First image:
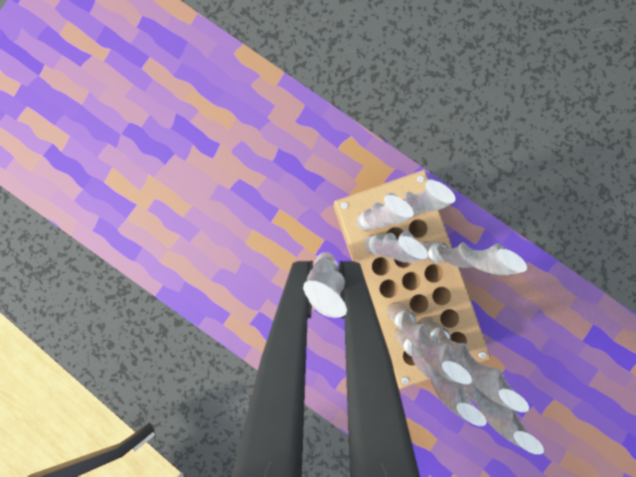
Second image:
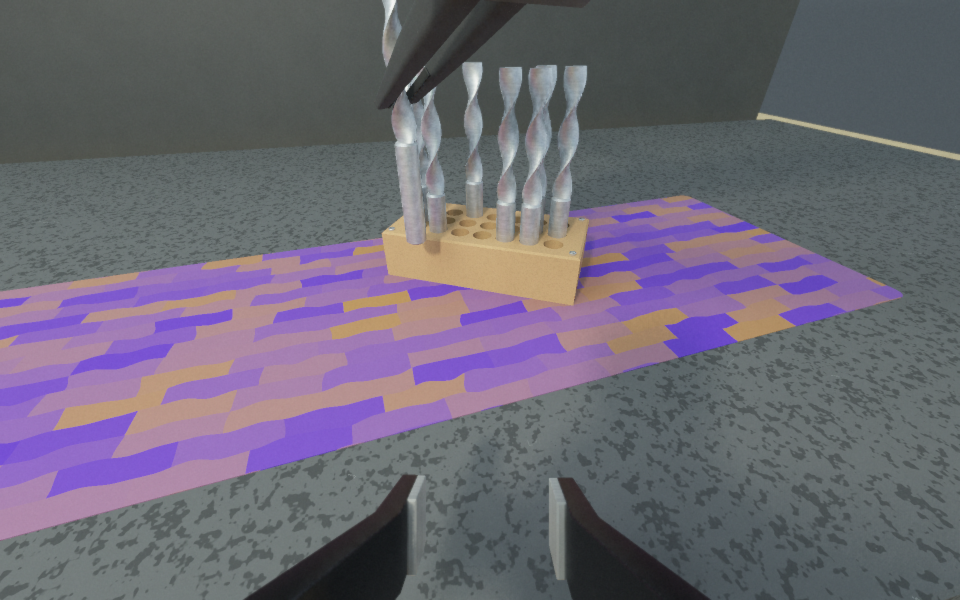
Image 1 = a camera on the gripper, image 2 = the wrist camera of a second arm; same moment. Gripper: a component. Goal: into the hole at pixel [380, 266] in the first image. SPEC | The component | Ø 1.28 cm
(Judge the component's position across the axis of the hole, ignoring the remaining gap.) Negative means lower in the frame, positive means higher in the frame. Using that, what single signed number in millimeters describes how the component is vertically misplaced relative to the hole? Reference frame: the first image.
+3.8 mm
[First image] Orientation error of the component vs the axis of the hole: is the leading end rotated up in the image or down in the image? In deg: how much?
0 degrees
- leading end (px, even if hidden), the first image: (325, 261)
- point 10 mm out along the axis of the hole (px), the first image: (383, 267)
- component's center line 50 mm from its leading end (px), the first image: (325, 268)
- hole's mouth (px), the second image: (460, 232)
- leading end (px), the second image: (416, 241)
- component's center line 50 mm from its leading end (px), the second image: (407, 161)
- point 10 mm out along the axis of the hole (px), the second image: (459, 219)
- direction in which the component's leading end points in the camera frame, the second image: [0.01, 0.82, 0.57]
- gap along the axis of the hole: 7.1 mm
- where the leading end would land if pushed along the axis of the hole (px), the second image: (417, 251)
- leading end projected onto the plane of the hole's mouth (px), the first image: (325, 260)
